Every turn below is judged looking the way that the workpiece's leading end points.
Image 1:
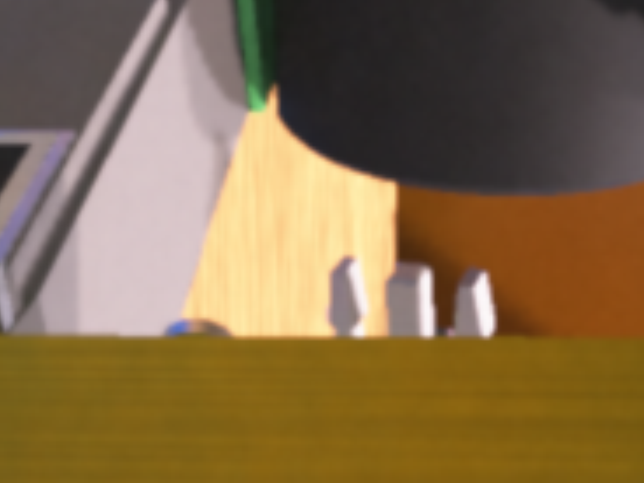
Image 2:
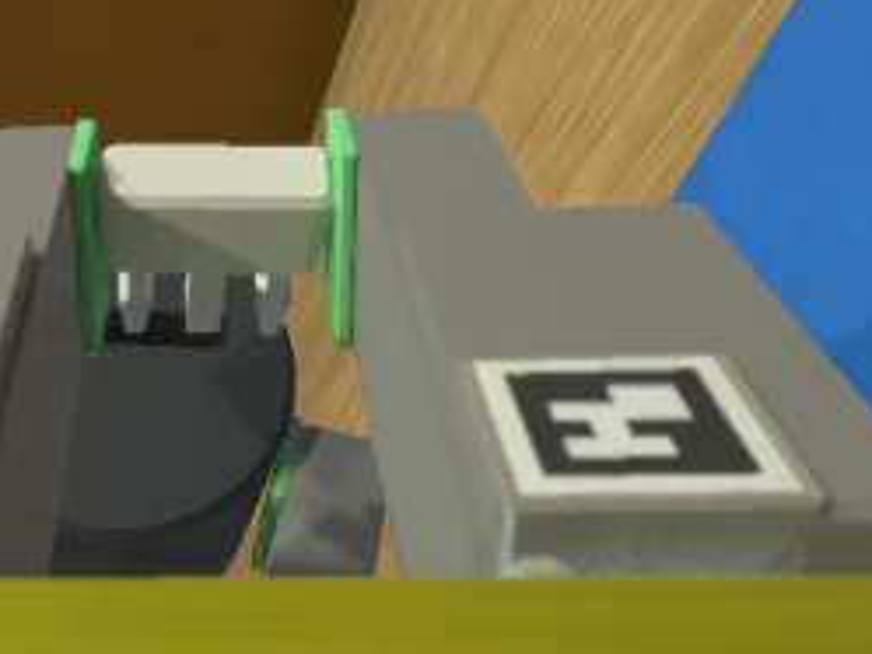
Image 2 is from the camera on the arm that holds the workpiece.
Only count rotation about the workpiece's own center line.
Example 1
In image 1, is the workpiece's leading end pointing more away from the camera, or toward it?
Toward
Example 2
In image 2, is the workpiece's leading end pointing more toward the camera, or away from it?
Away
